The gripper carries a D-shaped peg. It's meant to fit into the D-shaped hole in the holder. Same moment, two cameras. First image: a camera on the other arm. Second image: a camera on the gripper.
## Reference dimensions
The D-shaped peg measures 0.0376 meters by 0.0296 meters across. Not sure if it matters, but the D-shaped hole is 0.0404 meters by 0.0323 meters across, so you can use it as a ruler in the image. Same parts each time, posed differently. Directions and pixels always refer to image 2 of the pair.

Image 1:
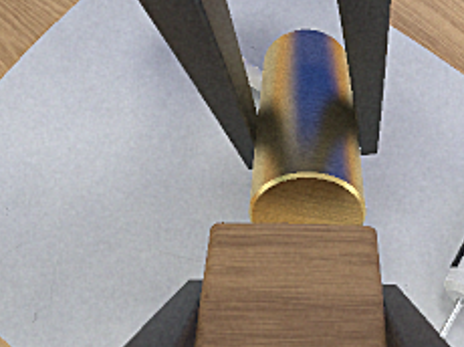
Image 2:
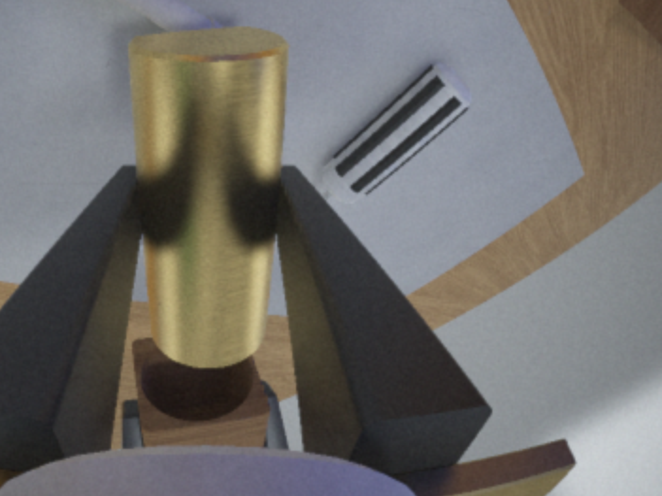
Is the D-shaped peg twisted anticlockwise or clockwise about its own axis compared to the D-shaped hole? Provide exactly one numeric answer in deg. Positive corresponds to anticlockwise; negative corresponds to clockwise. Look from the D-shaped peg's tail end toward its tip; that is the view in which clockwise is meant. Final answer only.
12.7
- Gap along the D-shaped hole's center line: 2.3 cm

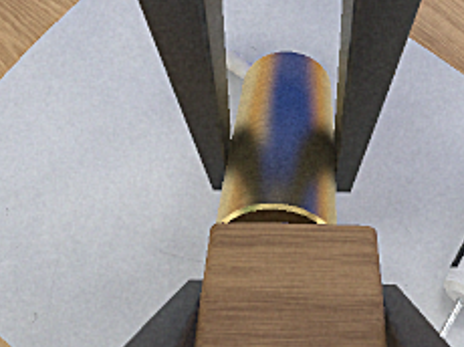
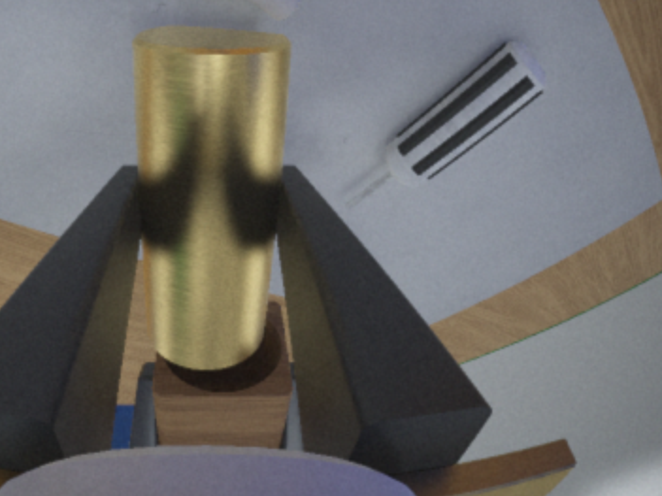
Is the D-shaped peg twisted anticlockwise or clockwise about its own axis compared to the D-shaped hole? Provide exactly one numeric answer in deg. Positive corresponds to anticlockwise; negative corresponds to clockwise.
-21.8
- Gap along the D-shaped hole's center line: 0.8 cm
